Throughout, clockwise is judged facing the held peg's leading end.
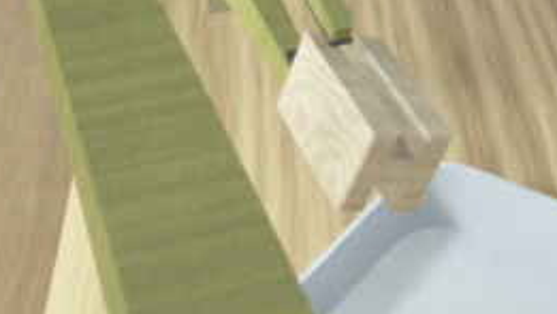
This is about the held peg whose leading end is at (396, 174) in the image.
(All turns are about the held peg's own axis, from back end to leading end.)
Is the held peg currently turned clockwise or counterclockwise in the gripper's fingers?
Clockwise
